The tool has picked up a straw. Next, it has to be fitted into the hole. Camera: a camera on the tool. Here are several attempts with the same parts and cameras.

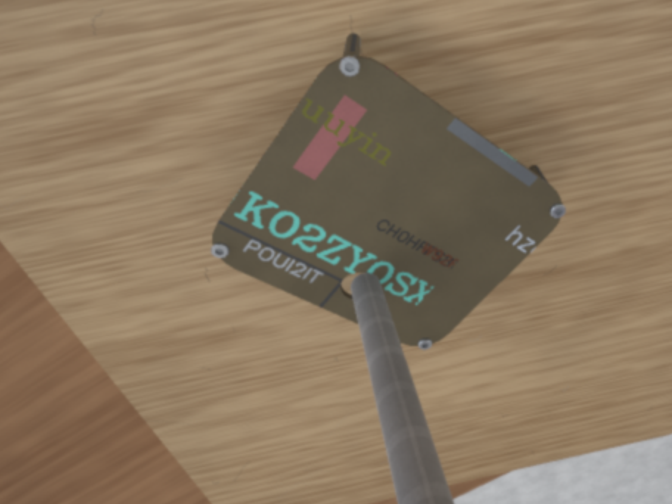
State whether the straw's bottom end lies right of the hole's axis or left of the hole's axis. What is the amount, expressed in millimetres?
Right, 2 mm
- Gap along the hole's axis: 1 mm

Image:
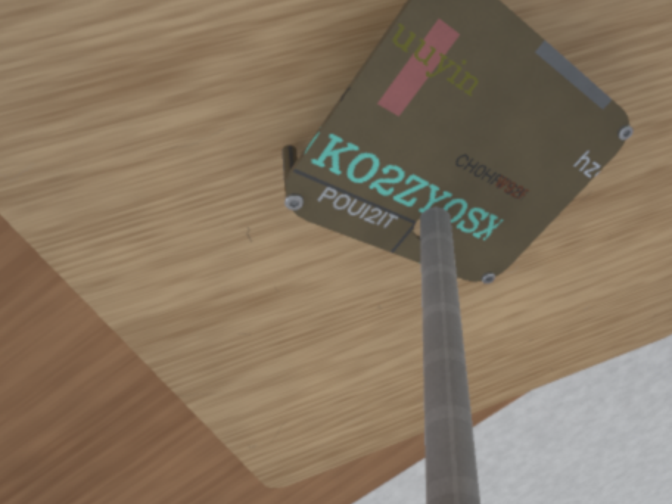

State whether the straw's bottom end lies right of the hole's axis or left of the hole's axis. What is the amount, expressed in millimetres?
Right, 2 mm
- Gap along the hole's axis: 1 mm
